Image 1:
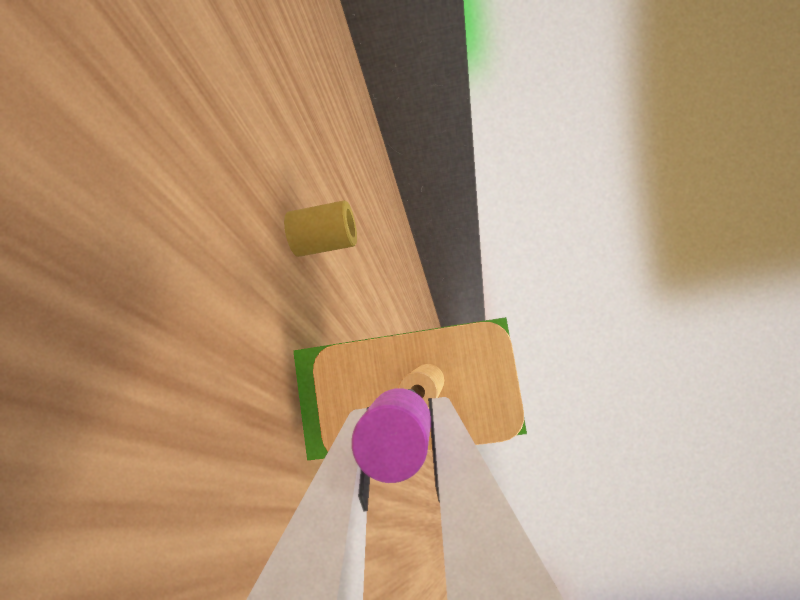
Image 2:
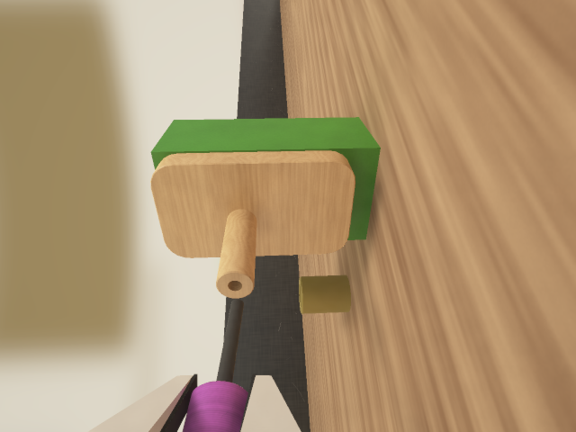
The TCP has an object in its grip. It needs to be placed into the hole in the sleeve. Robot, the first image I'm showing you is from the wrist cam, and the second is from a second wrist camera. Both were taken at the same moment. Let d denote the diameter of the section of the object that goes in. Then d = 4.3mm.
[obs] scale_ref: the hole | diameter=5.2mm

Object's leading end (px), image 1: (409, 395)
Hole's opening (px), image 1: (417, 392)
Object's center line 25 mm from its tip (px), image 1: (402, 412)
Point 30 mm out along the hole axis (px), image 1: (404, 406)
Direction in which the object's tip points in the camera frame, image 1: [0.09, 0.04, 0.99]
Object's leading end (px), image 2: (237, 303)
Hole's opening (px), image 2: (235, 285)
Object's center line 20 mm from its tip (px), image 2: (228, 354)
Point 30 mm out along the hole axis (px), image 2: (226, 361)
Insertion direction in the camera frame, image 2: [-0.05, -0.55, 0.83]
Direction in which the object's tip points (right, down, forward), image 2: [0.00, -0.52, 0.86]
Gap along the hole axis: 0.83 cm
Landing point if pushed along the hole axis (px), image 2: (239, 285)
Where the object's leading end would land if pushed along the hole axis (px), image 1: (412, 392)

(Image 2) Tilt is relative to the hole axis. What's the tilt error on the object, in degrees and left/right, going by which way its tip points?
3° right

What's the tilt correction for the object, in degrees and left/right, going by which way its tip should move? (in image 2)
3° left

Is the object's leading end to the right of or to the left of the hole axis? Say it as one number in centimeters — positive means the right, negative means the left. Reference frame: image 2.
0.15

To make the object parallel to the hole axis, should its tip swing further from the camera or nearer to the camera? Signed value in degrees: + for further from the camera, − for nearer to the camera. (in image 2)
-2

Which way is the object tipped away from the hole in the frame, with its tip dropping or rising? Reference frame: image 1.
rising

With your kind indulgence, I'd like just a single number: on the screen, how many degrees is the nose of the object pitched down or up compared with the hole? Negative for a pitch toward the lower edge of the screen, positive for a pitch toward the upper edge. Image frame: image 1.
+2°
